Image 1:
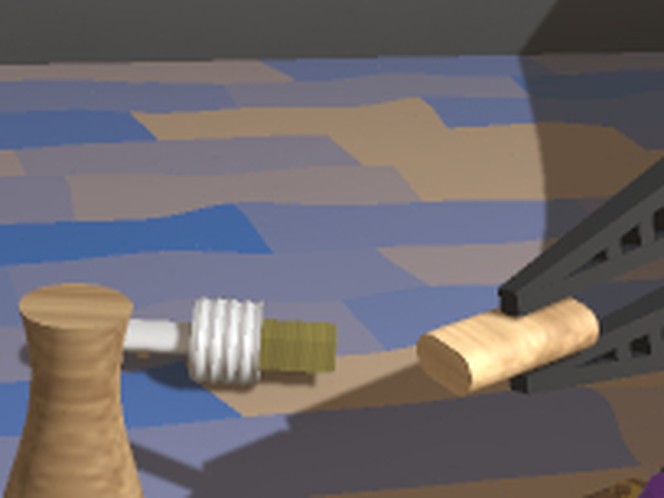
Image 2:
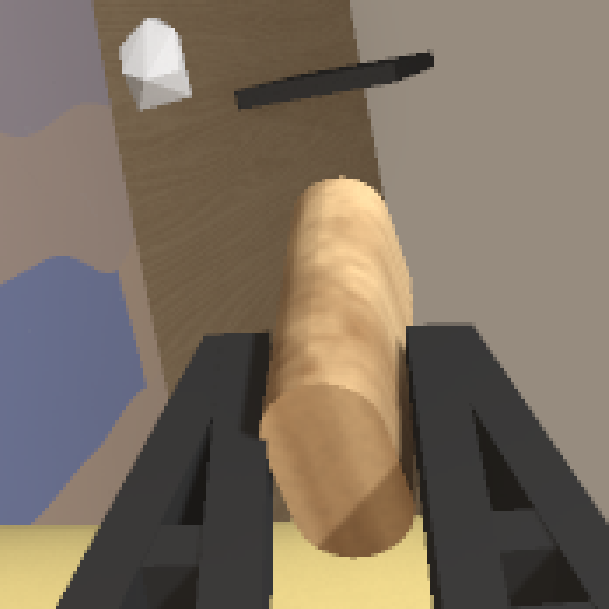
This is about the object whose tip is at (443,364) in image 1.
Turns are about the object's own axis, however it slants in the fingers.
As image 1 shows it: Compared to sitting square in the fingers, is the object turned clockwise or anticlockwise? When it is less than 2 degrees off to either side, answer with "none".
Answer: Clockwise

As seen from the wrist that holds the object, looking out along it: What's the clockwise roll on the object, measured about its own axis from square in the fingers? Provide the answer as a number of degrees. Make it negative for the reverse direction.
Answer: -16

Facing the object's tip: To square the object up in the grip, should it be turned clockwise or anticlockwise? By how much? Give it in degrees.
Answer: Anticlockwise, 16 degrees
